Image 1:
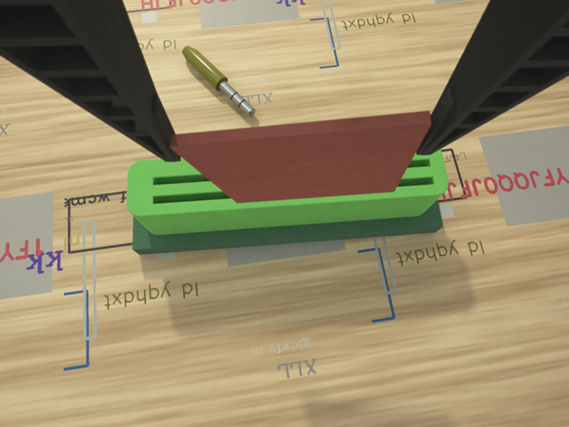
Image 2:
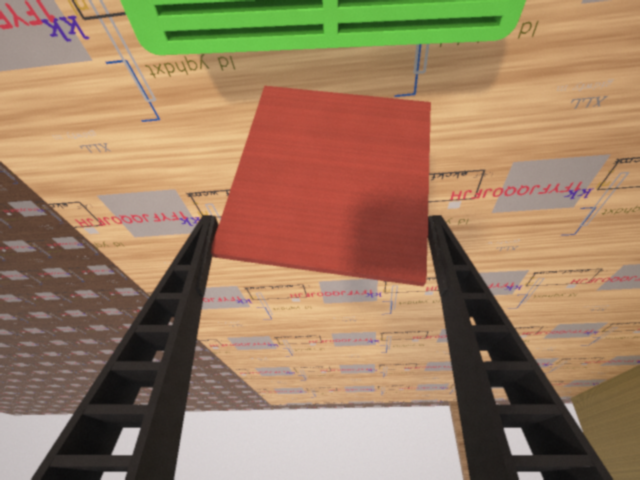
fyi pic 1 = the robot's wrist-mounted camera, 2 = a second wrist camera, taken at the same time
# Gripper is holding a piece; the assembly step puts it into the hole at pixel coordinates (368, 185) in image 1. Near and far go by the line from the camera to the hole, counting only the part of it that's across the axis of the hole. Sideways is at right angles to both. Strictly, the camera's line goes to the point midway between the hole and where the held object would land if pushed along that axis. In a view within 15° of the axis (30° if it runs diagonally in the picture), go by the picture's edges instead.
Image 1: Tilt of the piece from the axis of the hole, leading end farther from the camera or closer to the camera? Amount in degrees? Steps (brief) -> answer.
Leading end at (313, 193)
50 mm back along its center line: (304, 159)
If it were straight, that would be at (327, 138)
The difference has a component of 26.8 px closer to the camera
At about 2.86 px/mm, that's 26.8 / 2.86 = 9.4 mm
Its tail end leans asin(9.4 / 50) = 11° that way, so its leading end points farther from the camera
Answer: 11° farther
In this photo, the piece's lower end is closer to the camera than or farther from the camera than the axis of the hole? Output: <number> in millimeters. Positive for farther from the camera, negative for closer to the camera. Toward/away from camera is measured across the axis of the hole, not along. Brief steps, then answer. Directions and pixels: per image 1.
Image 1: leading end at (313, 193), hole at (368, 185)
Image 2: leading end at (346, 96), hole at (418, 25)
Let g be the gap along the axis, d the offset away from image 1's camera, and s the offset to the right in image 1
s ≈ -21.6 mm
In image 1 it looks -13.9 mm out along the axis: 0.42 g + 0.9 d + 0.1 s = -13.9
In image 2 it looks 10.8 mm out along the axis: 0.45 g - 0.51 d + 0.73 s = 10.8
Solving: g = 28.9 mm, d = -26.6 mm
Answer: -26.6
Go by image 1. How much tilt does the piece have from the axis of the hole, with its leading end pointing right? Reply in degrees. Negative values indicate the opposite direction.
5
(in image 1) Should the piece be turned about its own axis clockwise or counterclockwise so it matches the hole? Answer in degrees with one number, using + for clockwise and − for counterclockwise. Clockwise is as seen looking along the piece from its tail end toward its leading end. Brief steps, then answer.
Across its leading end, its midline runs from (237, 199) to (393, 188)
Matched to the hole, that would run from (237, 202) to (393, 184)
So it's rolled about 2° clockwise
Answer: -2
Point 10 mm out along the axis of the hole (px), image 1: (372, 177)
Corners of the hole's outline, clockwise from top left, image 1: (301, 185), (433, 176), (434, 184), (301, 193)
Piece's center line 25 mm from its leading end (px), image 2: (337, 143)
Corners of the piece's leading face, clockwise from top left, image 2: (264, 85), (430, 101), (428, 108), (265, 92)
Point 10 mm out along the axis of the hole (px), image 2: (422, 37)
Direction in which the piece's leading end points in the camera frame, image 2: [0.15, -0.88, 0.45]
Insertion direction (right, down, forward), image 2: [0.00, -0.82, 0.57]
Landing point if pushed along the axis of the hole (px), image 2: (343, 59)
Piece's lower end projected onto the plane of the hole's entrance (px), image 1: (308, 214)
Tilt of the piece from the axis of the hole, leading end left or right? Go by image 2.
Right
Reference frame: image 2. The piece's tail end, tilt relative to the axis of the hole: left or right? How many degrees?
11° left
